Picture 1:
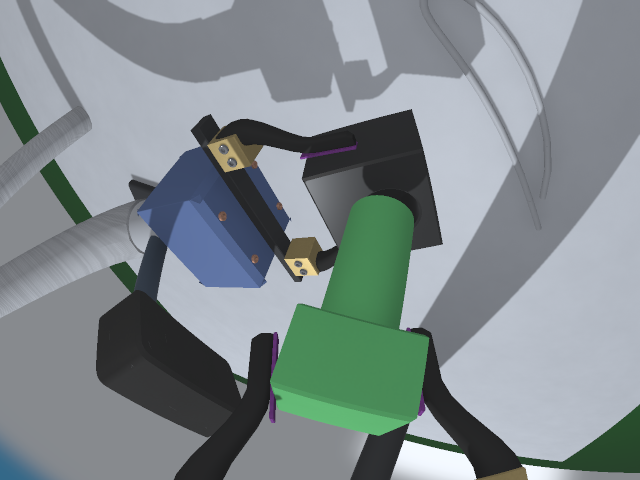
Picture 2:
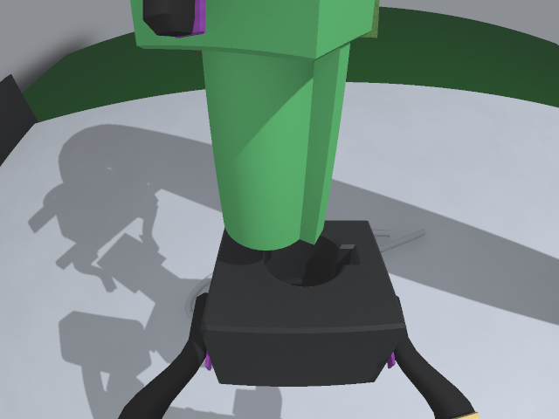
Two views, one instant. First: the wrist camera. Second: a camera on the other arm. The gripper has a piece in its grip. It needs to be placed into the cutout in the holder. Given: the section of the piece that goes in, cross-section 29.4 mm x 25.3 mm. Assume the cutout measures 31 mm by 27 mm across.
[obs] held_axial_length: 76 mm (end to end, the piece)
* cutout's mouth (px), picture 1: [389, 214]
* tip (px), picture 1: [382, 218]
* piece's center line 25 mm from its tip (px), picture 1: [371, 270]
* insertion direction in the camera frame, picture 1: [0.10, -0.72, 0.68]
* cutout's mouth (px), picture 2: [303, 254]
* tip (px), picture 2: [266, 218]
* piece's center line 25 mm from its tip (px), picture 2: [265, 146]
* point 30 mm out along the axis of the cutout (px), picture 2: [309, 171]
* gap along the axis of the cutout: 1.5 cm
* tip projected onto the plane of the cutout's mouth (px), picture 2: [267, 255]
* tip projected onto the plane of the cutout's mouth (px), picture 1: [380, 194]

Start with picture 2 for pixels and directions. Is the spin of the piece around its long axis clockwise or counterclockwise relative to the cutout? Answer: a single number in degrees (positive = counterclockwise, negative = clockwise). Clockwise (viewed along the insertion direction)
-27

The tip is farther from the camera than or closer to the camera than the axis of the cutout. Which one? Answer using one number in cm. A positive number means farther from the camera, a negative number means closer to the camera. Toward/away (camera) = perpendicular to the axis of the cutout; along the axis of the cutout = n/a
-0.1

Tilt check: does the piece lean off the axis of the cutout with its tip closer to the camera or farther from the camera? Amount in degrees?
11 degrees farther

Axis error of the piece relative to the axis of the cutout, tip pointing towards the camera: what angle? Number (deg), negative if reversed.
-11
